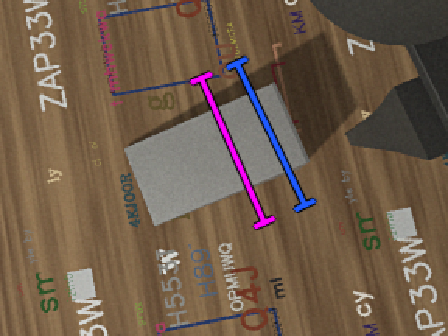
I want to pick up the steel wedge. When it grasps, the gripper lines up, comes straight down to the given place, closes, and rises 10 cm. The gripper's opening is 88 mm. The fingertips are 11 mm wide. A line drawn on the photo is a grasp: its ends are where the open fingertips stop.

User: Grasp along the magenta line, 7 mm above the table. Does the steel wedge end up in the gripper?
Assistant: Yes
